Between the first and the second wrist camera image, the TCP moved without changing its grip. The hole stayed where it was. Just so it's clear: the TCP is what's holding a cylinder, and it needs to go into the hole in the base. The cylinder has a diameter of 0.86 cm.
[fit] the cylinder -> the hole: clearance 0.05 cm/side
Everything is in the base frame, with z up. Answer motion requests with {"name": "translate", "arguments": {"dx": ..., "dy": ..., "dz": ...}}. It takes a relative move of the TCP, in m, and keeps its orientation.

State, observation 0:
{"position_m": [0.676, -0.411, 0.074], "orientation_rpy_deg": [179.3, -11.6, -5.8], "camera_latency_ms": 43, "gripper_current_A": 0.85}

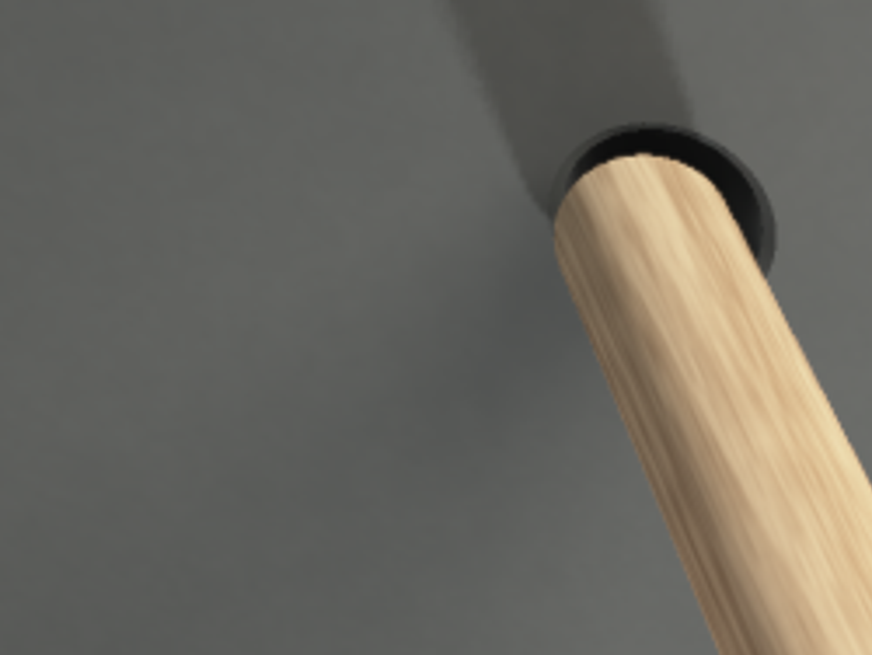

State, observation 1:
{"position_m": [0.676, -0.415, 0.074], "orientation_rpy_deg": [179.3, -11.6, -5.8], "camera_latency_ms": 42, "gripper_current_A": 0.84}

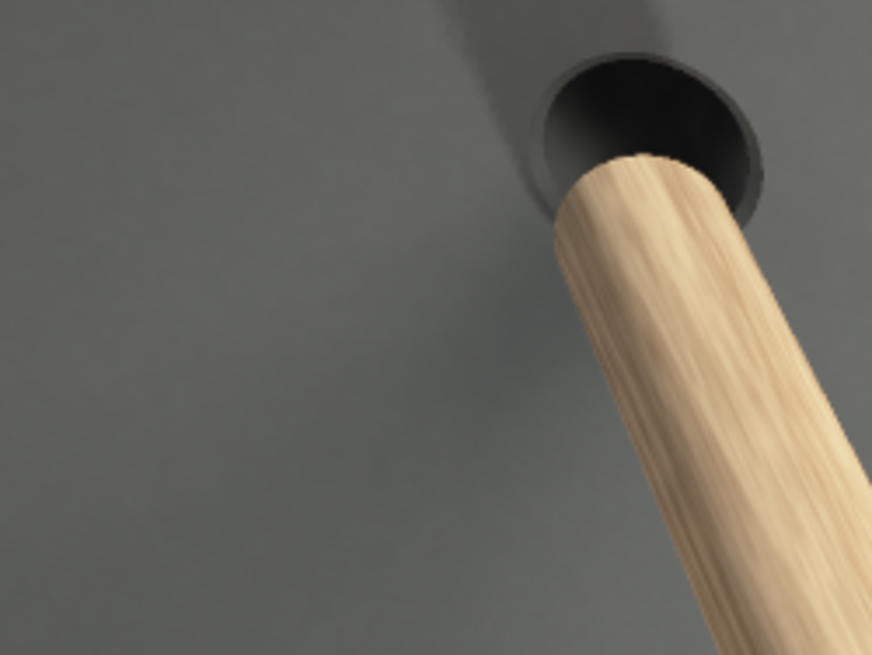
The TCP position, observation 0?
[0.676, -0.411, 0.074]
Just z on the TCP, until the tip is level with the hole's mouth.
{"name": "translate", "arguments": {"dx": 0.000, "dy": 0.000, "dz": -0.003}}
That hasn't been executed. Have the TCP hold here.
{"name": "translate", "arguments": {"dx": 0.000, "dy": 0.000, "dz": 0.000}}
